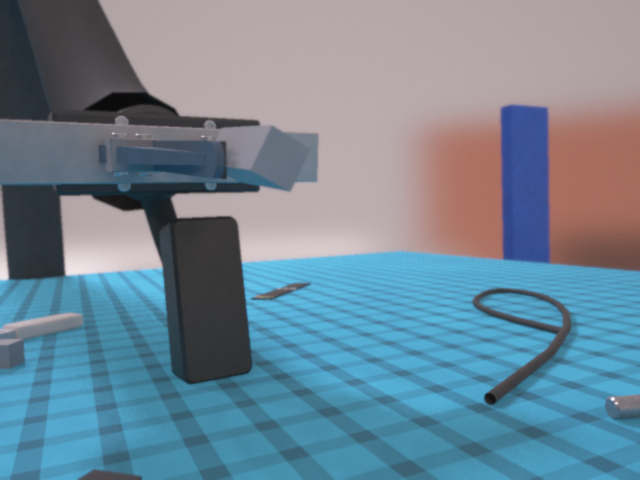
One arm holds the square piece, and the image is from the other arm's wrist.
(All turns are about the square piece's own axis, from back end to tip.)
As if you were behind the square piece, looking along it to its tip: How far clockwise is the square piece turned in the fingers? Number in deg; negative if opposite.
-27

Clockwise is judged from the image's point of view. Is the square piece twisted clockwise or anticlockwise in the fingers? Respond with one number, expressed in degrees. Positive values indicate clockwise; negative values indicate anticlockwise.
27

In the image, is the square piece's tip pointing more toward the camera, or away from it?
toward

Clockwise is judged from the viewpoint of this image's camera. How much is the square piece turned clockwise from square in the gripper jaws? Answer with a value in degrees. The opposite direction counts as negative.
27
